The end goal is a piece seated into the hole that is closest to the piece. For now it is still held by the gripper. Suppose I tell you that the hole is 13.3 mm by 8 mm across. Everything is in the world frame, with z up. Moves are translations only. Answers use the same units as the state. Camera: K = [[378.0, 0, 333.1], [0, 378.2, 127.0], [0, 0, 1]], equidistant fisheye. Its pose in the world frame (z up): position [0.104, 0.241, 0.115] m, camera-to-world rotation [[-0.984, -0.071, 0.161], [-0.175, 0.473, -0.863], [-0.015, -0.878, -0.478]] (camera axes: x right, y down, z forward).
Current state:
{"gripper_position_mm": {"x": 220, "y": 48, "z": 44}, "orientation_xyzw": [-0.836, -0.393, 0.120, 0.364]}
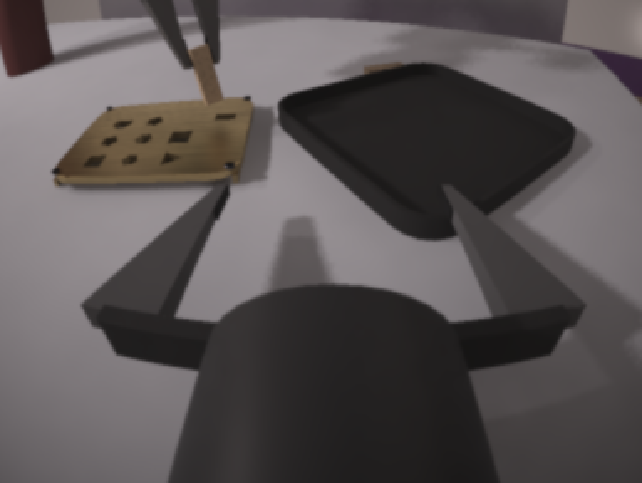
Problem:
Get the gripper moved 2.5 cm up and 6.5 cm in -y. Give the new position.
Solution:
{"x": 220, "y": -17, "z": 69}
